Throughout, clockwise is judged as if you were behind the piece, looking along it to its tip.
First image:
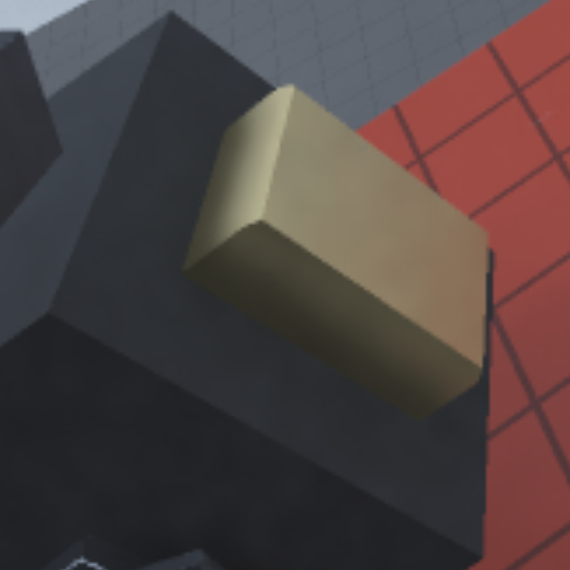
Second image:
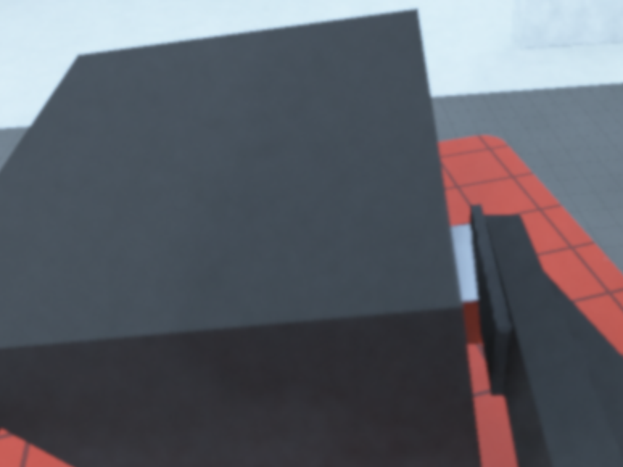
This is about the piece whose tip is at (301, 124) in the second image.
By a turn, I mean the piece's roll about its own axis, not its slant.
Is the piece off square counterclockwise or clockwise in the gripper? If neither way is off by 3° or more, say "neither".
Counterclockwise

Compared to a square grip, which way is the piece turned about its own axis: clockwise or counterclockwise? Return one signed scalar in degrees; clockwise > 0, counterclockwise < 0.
-7
